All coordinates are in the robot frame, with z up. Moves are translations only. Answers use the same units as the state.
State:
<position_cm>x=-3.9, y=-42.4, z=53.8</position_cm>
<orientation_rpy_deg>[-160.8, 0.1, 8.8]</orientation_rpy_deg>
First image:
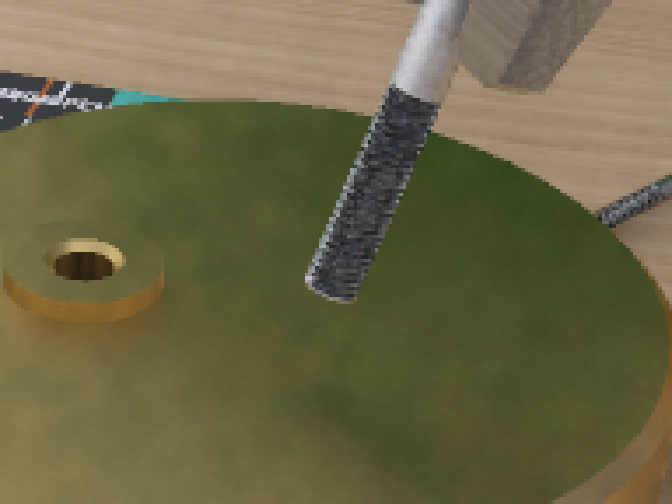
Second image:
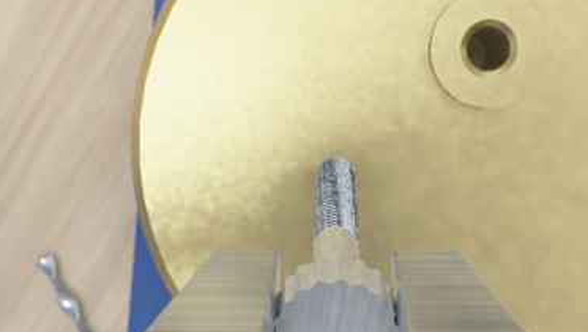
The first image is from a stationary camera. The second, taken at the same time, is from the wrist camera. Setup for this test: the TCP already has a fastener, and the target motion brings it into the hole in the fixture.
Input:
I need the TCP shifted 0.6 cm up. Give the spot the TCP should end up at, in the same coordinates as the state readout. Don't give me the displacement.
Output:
x=-3.9, y=-42.4, z=54.4
